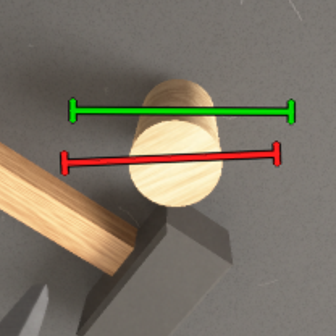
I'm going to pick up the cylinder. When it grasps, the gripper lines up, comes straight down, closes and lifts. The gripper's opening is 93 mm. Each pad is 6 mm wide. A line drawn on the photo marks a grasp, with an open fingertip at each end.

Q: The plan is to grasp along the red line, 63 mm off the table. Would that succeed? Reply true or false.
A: true
